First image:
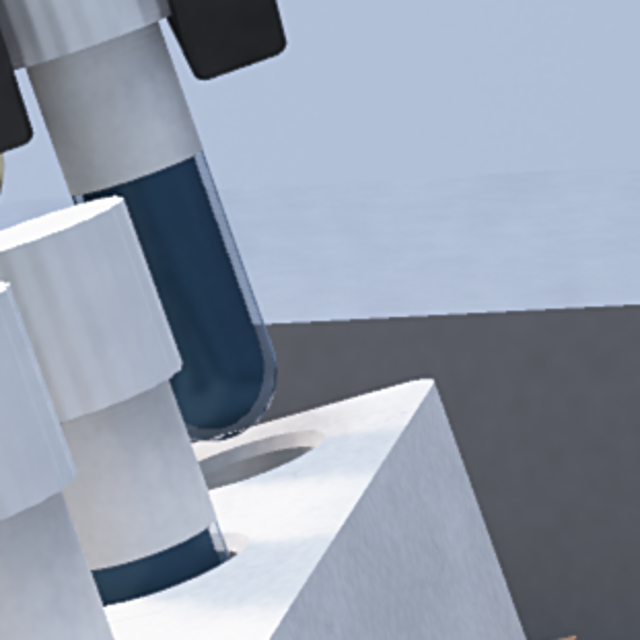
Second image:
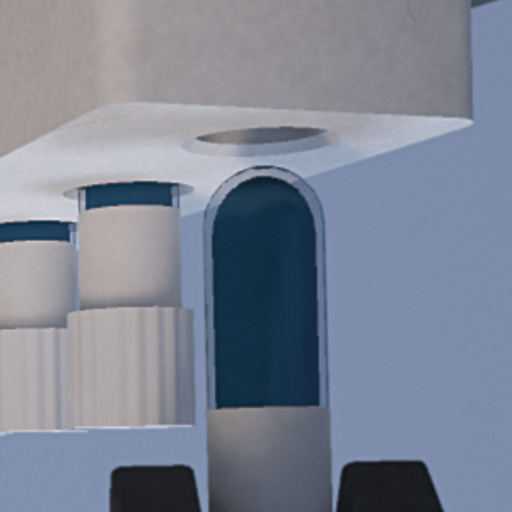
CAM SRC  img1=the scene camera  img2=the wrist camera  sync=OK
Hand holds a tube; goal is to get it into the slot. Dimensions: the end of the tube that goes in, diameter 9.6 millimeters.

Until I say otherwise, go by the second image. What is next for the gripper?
It's lined up and straight, so guide it straight in.
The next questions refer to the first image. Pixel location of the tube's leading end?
(230, 436)
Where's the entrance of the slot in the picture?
(239, 463)
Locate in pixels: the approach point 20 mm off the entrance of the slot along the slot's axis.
(141, 190)
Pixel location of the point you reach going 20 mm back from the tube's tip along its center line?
(133, 162)
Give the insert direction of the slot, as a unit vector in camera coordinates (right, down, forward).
[0.34, 0.94, 0.03]
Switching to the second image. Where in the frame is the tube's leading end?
(261, 167)
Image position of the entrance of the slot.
(260, 142)
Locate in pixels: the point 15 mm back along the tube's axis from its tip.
(266, 354)
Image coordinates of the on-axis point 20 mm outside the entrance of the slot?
(265, 392)
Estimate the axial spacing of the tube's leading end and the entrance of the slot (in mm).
2
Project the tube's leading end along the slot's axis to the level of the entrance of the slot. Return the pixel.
(261, 142)
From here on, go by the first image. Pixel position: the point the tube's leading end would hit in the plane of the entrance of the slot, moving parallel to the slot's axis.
(239, 463)
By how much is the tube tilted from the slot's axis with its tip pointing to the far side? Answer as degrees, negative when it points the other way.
-0.3
